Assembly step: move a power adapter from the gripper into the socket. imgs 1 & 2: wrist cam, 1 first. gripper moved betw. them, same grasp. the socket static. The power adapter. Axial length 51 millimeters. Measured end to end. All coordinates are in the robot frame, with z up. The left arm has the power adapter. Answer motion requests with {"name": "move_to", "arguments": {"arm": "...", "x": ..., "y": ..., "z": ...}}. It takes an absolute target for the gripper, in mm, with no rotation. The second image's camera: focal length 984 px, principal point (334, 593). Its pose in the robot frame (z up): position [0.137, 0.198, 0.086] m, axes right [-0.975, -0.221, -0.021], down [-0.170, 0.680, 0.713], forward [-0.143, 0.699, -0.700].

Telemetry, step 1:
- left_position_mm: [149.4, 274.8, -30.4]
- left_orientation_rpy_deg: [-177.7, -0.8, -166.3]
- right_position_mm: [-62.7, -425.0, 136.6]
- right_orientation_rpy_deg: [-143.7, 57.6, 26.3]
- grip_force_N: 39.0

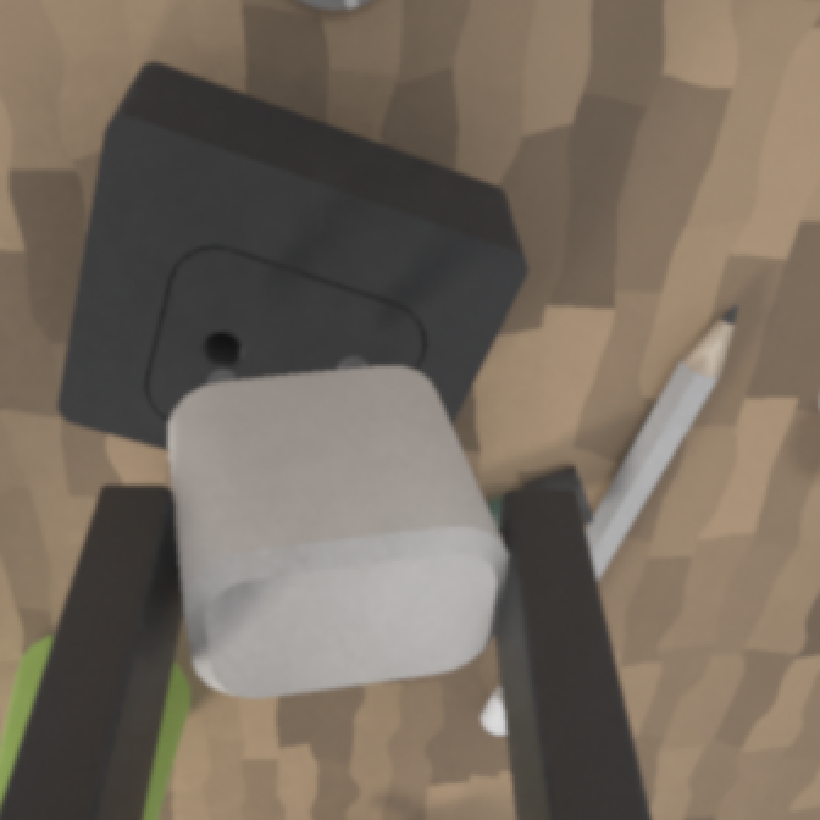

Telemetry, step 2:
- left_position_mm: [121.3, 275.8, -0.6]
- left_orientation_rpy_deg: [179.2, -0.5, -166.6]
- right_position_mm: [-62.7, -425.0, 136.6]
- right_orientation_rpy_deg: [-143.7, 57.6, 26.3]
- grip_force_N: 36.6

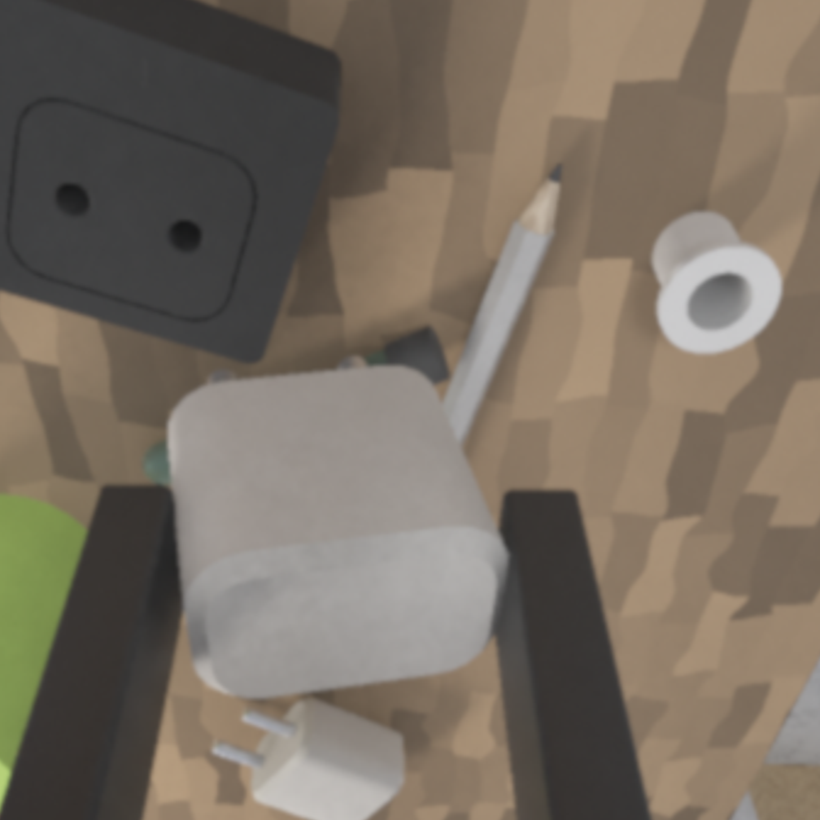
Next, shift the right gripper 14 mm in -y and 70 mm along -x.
{"name": "move_to", "arguments": {"arm": "right", "x": -132.7, "y": -439.0, "z": 136.6}}

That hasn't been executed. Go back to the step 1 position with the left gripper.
{"name": "move_to", "arguments": {"arm": "left", "x": 149.4, "y": 274.8, "z": -30.4}}
